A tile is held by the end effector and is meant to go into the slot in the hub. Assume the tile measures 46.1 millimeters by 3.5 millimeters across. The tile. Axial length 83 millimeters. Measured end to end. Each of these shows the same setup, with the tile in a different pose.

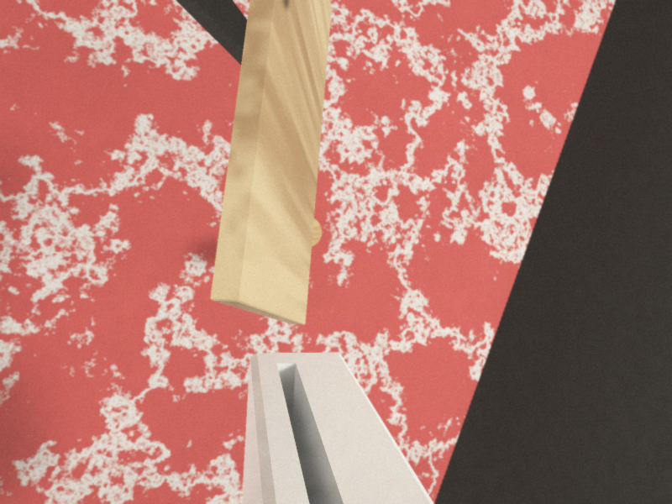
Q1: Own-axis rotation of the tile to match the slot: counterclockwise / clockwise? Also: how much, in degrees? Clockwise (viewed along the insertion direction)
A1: 20.5 degrees counterclockwise
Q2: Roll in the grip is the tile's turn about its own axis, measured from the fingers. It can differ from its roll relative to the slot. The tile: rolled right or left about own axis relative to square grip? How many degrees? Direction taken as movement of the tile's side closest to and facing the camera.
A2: 20.5 degrees left
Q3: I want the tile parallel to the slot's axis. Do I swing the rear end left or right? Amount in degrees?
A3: 1.3 degrees left
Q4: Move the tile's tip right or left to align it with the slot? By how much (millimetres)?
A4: 6 mm right
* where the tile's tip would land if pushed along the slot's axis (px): (265, 416)
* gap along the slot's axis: 18 mm

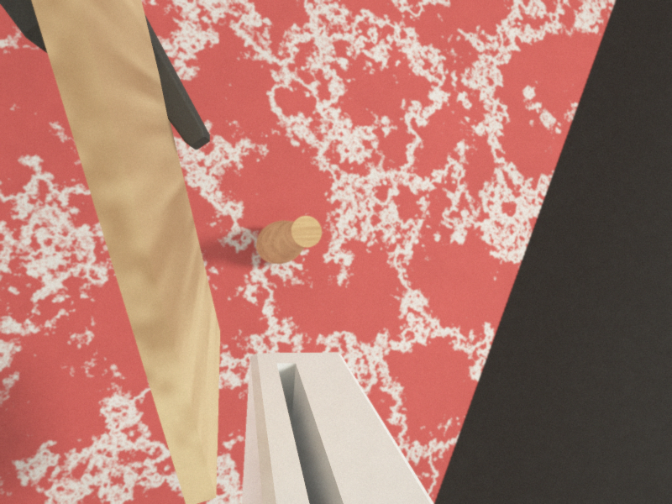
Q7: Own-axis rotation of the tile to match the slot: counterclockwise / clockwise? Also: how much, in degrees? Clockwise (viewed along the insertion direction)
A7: 0.7 degrees clockwise
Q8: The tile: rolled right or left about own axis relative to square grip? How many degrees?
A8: 14.3 degrees right
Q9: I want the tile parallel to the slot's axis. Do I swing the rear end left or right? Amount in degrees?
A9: 13.4 degrees right
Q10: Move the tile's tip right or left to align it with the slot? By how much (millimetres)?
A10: 16 mm right
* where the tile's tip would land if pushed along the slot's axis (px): (207, 418)
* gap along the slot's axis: 4 mm

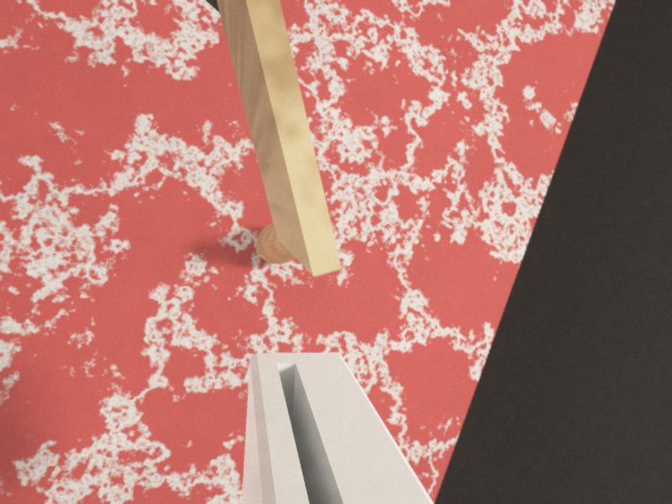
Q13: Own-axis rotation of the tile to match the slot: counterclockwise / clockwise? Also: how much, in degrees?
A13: 0.0 degrees
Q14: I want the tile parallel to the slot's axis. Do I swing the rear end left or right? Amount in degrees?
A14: 17.5 degrees right
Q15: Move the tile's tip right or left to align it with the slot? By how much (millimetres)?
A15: 2 mm right
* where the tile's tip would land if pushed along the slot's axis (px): (288, 415)
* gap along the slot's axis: 30 mm

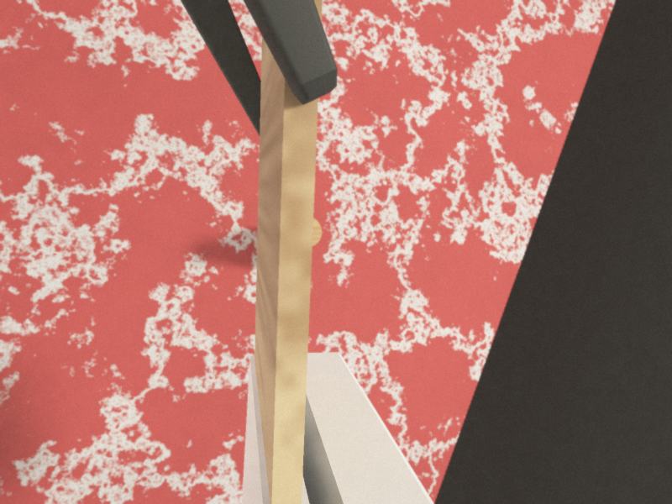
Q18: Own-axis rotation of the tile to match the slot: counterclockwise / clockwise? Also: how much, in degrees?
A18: 0.0 degrees
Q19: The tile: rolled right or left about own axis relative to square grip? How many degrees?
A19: 0.0 degrees
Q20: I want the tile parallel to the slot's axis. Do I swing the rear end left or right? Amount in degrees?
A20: 1.8 degrees right
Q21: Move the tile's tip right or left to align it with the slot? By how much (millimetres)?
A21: 5 mm right
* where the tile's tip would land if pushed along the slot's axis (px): (270, 426)
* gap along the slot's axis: 2 mm

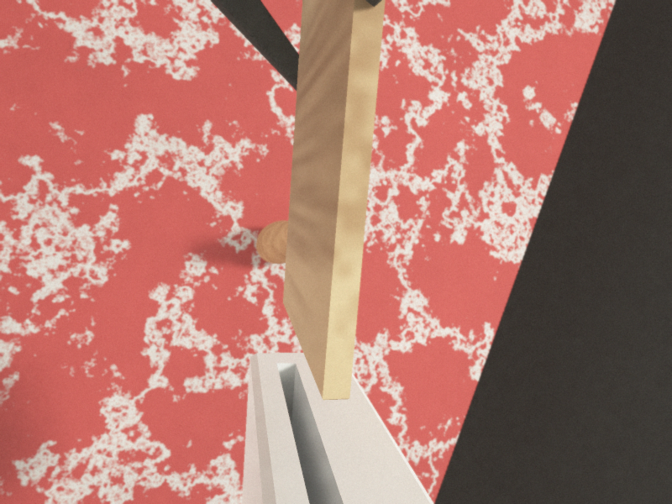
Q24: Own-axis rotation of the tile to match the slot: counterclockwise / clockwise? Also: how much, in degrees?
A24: 0.0 degrees
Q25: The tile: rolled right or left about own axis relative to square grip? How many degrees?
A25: 0.0 degrees
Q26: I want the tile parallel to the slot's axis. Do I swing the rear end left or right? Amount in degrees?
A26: 0.0 degrees
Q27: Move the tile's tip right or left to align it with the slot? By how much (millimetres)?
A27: 0 mm
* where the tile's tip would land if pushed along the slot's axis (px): (301, 414)
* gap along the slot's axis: 15 mm

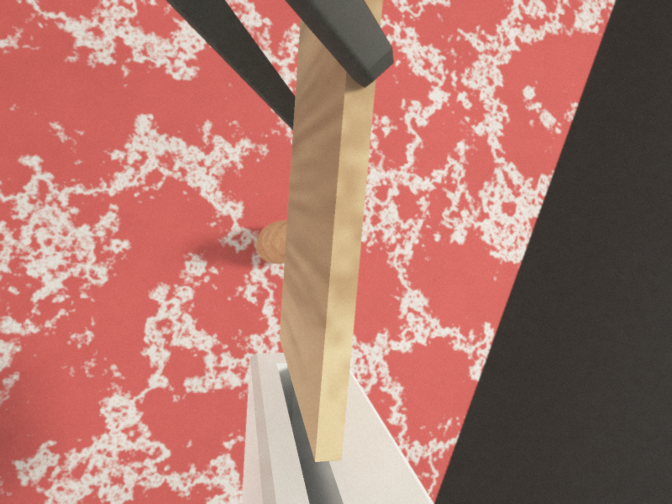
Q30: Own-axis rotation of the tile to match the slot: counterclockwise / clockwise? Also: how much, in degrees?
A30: 0.0 degrees
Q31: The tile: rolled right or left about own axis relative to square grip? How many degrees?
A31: 0.0 degrees
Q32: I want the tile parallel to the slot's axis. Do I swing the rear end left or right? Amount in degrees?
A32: 0.1 degrees left
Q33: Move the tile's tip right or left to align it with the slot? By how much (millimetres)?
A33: 0 mm
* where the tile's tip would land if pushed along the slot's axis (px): (299, 414)
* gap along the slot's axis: 6 mm
